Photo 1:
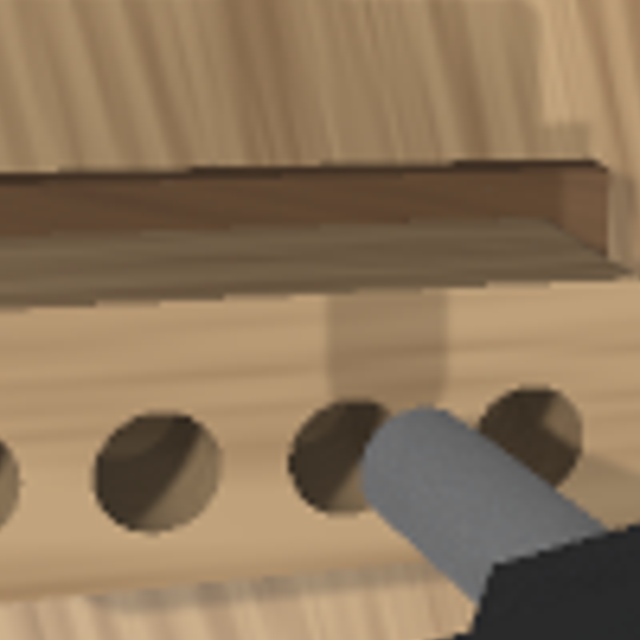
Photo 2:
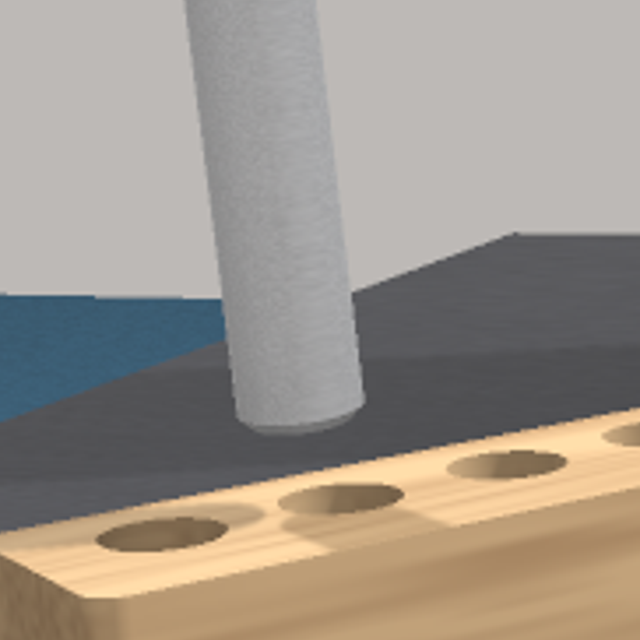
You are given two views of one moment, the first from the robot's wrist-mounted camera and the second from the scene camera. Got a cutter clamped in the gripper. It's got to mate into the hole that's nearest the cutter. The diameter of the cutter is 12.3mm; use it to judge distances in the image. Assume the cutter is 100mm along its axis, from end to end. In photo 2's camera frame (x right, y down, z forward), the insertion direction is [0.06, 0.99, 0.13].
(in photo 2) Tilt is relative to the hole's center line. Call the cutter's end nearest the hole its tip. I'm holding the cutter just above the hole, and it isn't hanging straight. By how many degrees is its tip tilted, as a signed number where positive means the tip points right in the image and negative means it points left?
3°
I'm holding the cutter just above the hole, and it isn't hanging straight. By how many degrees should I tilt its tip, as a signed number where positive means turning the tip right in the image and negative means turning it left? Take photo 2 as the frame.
-3°
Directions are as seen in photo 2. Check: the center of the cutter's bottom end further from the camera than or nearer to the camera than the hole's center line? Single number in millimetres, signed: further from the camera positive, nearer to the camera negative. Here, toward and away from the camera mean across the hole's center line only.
-3.6
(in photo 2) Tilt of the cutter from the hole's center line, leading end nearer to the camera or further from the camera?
Further
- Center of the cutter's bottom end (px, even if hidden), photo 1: (416, 463)
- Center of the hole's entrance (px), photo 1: (349, 457)
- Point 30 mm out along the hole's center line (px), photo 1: (431, 555)
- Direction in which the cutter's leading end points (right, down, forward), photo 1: [-0.49, -0.15, 0.86]
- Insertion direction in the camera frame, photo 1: [-0.43, -0.17, 0.89]
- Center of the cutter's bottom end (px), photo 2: (302, 420)
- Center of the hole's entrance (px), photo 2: (340, 498)
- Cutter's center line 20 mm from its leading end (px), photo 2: (276, 216)
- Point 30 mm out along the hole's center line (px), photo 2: (319, 195)
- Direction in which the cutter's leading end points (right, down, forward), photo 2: [0.11, 0.98, 0.18]
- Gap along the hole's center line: 8.8 mm
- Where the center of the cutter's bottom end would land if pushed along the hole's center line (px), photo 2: (308, 509)
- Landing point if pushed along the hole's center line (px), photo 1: (392, 438)
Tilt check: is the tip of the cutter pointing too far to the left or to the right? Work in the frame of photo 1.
left
